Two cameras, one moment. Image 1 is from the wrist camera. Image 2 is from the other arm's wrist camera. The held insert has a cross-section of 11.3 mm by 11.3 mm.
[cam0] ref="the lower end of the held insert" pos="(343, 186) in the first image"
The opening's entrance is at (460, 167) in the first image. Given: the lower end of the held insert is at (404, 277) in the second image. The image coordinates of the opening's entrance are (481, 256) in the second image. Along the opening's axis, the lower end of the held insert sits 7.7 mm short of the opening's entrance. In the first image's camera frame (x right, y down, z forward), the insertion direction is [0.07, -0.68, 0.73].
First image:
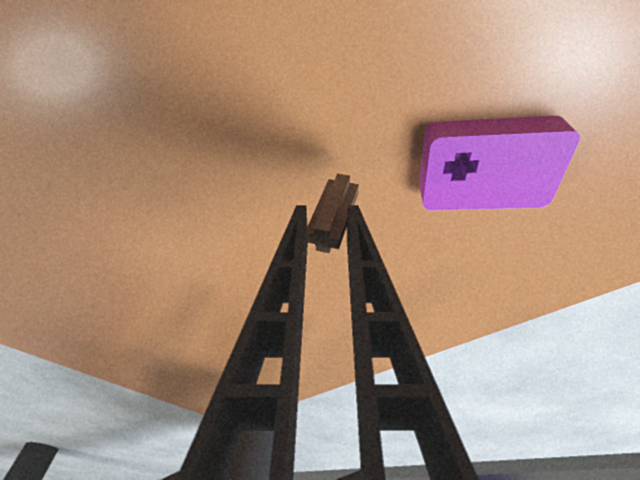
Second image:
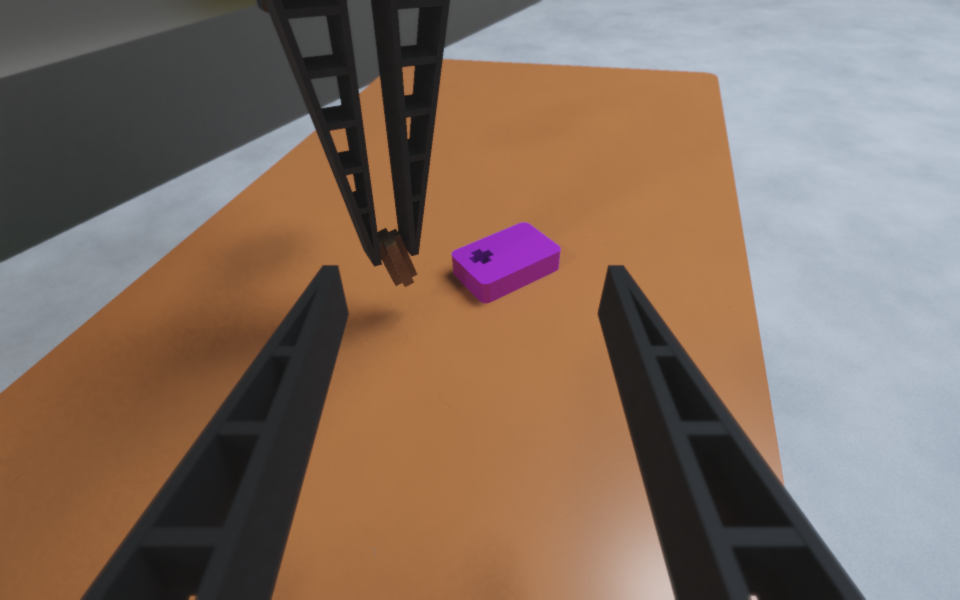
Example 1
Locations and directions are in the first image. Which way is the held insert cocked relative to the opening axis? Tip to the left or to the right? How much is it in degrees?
14° right
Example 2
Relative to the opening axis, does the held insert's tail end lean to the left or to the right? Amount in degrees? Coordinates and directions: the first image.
14° left
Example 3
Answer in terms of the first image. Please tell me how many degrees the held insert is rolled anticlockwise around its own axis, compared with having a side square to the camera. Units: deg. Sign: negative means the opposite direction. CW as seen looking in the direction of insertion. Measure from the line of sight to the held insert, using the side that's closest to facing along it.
15
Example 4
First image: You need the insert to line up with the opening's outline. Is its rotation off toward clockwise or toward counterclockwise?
It's off toward clockwise.
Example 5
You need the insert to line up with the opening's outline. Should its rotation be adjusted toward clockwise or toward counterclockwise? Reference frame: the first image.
It should be adjusted toward counterclockwise.
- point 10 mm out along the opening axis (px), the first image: (467, 183)
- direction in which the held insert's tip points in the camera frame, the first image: [0.28, -0.73, 0.62]
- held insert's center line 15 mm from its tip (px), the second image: (394, 256)
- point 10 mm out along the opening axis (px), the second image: (480, 239)
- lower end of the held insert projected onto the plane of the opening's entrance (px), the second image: (407, 290)
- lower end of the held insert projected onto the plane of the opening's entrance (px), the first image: (344, 174)
